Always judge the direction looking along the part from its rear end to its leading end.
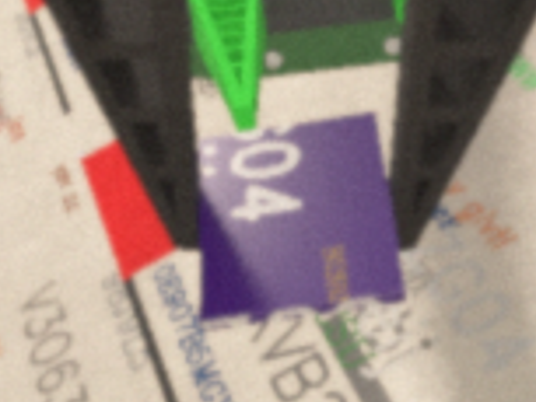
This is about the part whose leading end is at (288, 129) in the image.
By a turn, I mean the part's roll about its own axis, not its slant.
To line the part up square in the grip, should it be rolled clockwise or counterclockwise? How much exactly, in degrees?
9.3 degrees clockwise
